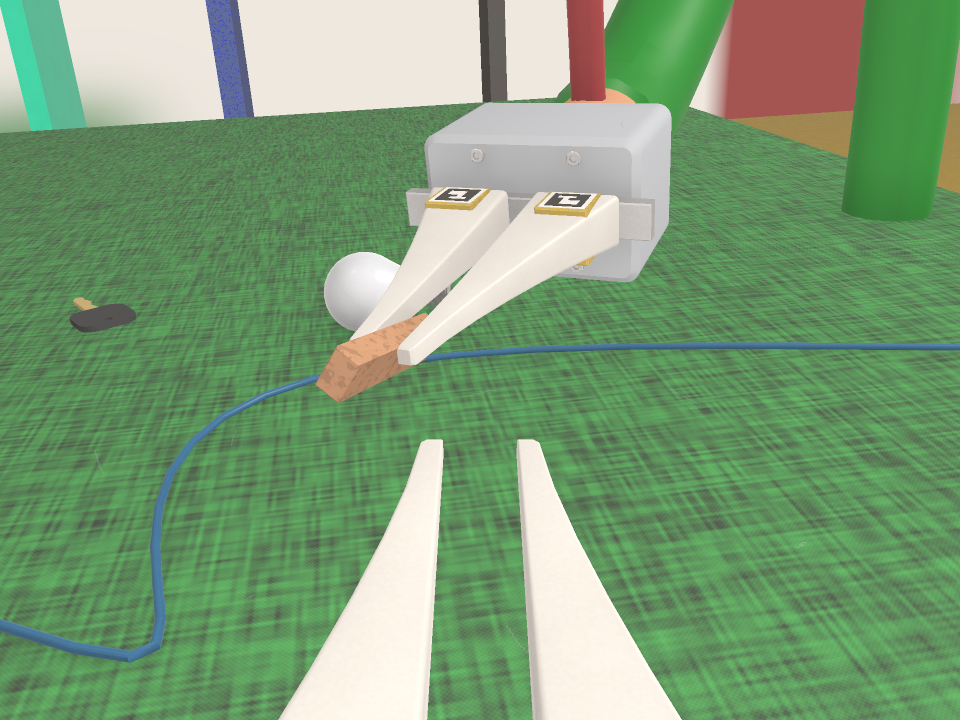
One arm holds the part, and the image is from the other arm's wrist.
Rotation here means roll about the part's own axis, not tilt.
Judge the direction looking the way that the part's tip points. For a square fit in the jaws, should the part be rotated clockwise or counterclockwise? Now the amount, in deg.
clockwise, 31°
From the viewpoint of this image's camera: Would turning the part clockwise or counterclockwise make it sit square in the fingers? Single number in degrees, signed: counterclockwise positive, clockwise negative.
31
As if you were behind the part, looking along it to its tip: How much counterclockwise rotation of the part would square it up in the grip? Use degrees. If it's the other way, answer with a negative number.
-31
